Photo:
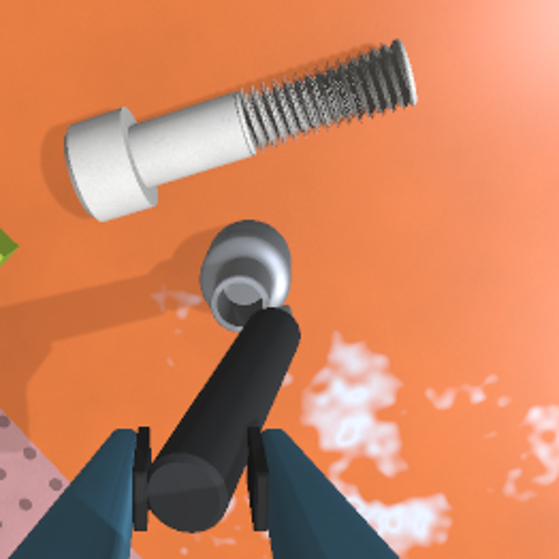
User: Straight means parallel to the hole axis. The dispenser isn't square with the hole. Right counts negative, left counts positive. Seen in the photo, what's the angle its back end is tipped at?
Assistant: 8°

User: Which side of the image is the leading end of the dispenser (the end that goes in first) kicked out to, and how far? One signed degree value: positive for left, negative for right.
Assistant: -8°

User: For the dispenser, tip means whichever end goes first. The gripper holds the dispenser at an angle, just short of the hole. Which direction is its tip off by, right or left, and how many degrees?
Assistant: Right, 8 degrees

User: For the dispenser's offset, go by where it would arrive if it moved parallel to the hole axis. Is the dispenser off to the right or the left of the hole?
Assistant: It's off to the right.

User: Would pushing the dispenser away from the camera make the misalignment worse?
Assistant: No

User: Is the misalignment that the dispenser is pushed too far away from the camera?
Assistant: No

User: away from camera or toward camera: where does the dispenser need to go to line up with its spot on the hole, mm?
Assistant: away from camera, 3 mm
